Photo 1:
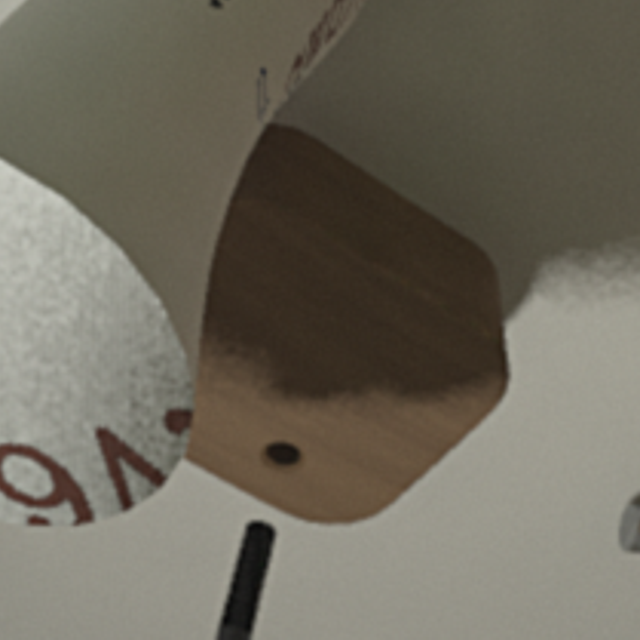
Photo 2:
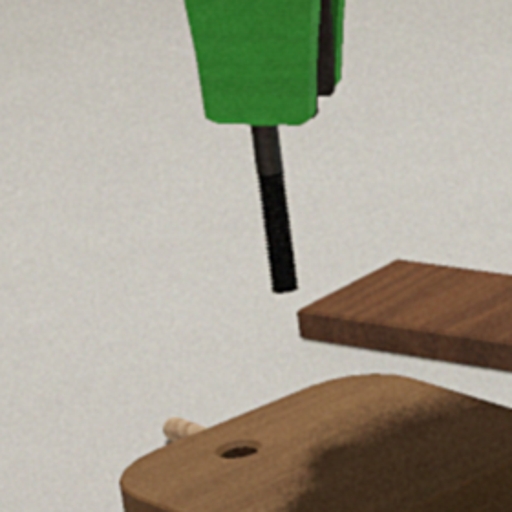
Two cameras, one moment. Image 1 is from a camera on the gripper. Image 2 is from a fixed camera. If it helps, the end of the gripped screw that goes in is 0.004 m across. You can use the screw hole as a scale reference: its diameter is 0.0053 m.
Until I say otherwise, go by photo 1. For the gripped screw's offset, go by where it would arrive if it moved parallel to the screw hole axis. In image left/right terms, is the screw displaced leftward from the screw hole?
Yes
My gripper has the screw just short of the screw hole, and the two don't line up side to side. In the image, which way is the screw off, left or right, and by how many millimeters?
Left, 1.3 mm
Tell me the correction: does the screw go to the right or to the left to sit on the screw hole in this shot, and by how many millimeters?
To the right, 1.3 millimeters
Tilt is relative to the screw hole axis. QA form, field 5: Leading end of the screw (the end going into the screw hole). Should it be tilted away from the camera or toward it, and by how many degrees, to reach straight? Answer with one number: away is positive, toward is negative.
2°
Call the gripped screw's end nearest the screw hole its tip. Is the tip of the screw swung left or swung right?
It's swung right.
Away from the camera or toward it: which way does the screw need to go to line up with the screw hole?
away
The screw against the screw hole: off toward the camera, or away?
toward the camera
